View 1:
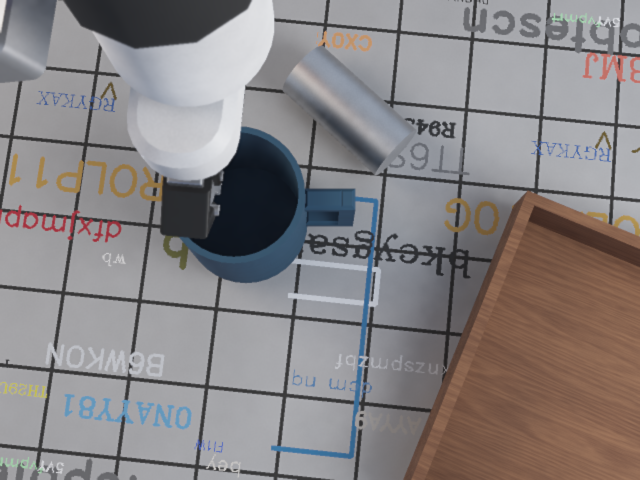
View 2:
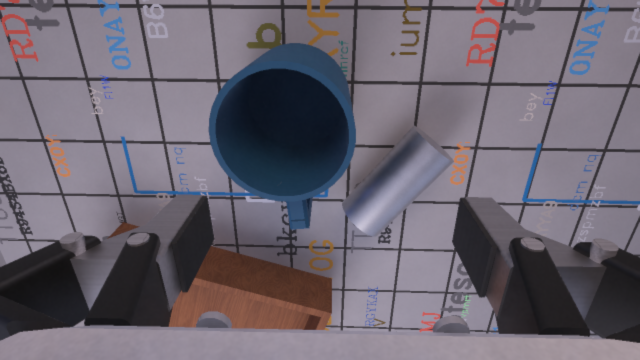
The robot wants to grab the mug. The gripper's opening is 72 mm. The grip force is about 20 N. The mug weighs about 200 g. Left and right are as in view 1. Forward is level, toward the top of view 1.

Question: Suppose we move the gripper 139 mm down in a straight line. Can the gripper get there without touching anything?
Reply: No
